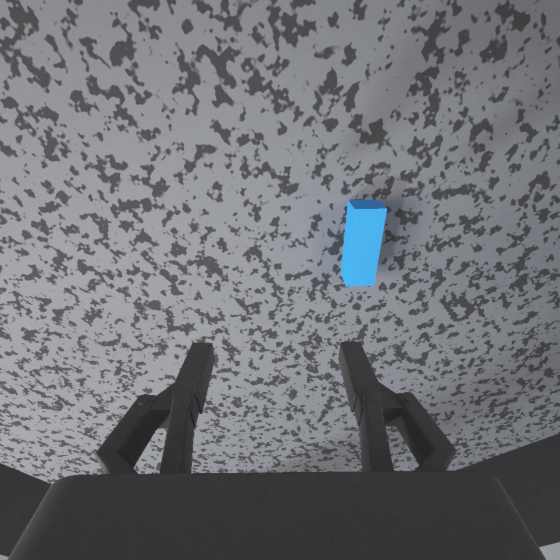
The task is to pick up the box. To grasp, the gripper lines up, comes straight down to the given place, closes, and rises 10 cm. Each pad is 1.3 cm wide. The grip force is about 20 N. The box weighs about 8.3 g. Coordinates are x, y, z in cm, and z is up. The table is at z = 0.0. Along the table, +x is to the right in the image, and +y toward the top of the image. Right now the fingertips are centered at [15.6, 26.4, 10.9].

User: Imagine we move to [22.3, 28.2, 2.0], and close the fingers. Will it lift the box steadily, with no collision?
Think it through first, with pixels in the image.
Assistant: Open fingertips: [318, 250] and [406, 249]
Their height above the table: 2.0 cm
Way in: clear.
The fingers overlap it by 0.3 cm from their tips.
Width at the pads: 2.2 cm
Once gripped, the pads press on it head-on.
Weight: about 8.3 g
Center of mass: [361, 244], 0.1 cm horizontally from the middle of where it's gripped
The pads can hold that.
Answer: Yes
